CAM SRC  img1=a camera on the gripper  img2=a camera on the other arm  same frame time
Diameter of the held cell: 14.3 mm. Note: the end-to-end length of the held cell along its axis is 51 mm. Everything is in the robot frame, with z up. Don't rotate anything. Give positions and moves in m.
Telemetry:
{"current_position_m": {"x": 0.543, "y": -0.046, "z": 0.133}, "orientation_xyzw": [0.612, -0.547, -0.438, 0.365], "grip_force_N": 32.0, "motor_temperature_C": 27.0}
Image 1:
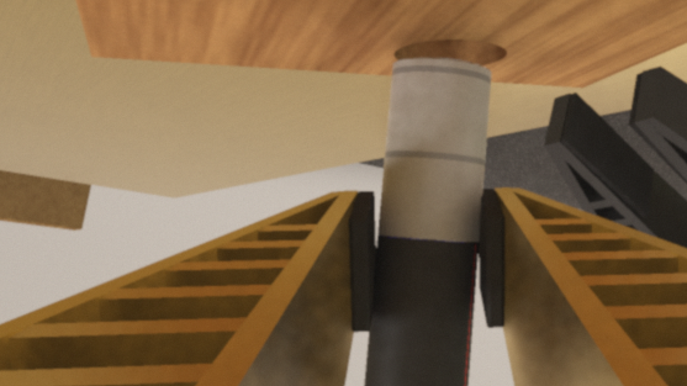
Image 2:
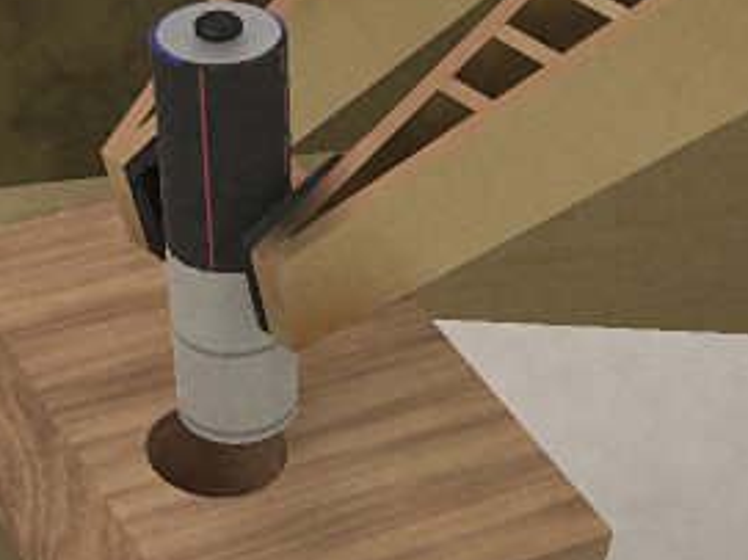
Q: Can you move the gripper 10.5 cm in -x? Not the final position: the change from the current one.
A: {"x": -0.105, "y": 0.000, "z": 0.000}
